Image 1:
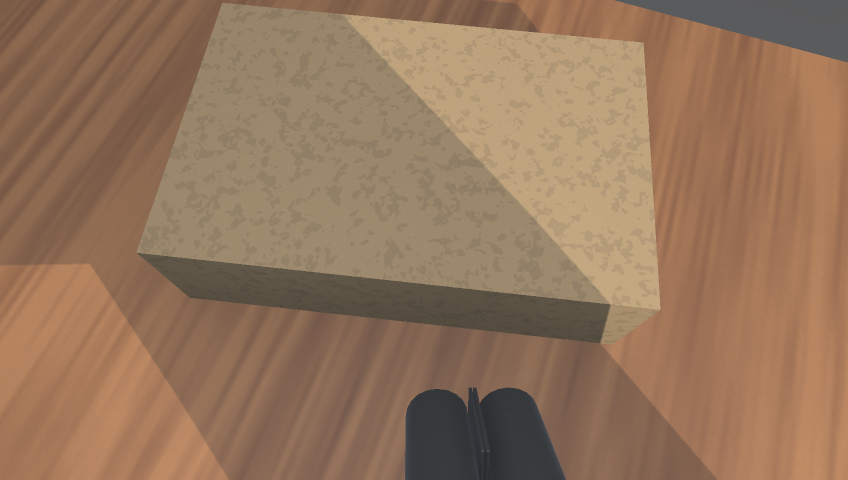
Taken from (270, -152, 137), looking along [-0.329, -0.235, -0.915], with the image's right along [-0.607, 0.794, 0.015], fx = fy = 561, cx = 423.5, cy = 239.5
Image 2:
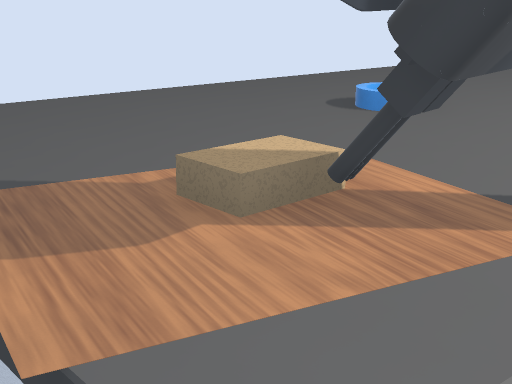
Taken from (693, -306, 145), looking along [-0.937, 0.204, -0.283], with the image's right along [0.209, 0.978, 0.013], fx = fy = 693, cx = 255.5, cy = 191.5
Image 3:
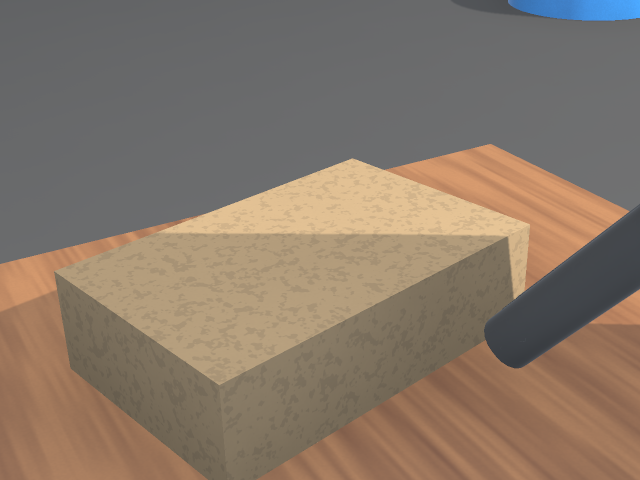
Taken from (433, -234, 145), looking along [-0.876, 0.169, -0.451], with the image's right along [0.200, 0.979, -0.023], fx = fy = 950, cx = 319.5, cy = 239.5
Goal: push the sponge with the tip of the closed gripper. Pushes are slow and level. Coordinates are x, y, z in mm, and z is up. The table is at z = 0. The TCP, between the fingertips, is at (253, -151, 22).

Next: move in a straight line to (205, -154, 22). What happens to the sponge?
It slides, and turns counterclockwise by about 20° (seen from above).

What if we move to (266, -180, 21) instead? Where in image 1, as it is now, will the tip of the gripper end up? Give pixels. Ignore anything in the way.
(317, 377)

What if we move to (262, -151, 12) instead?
(442, 458)
